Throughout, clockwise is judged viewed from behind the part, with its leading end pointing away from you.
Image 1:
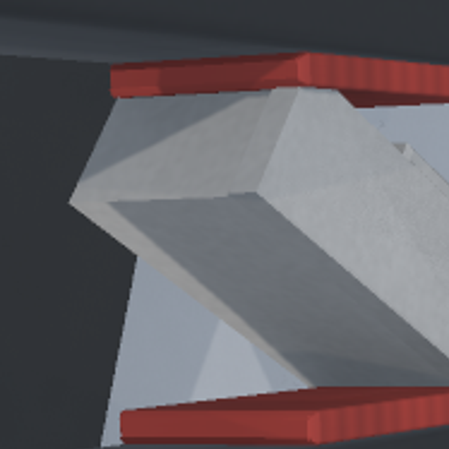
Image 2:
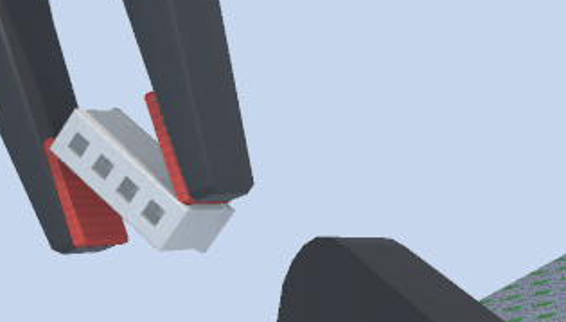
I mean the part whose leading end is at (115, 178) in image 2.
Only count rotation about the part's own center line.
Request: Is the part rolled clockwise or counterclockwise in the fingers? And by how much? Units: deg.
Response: 31.9° clockwise

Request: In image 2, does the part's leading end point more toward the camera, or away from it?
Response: toward
